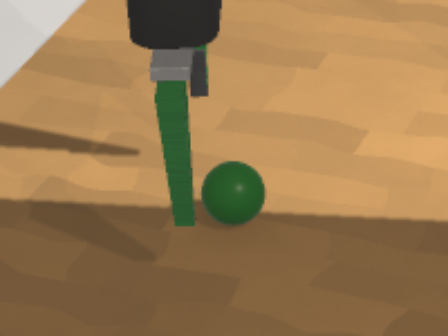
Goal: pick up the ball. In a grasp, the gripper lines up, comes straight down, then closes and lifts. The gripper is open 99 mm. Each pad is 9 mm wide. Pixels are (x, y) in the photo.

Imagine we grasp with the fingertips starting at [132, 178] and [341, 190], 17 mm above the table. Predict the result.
It's held firmly, and lifts cleanly.
